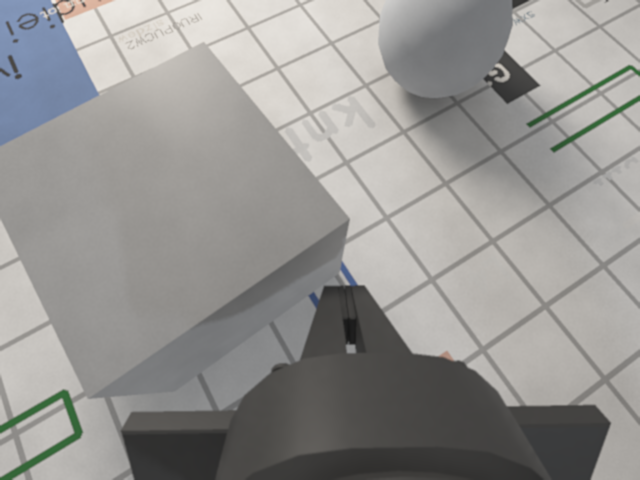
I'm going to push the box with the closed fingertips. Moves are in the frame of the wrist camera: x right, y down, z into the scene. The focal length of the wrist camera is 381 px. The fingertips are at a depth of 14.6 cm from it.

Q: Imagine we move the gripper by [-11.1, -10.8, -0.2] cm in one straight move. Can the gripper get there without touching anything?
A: No

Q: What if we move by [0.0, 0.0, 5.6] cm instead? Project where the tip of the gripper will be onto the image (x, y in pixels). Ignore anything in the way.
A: [337, 281]
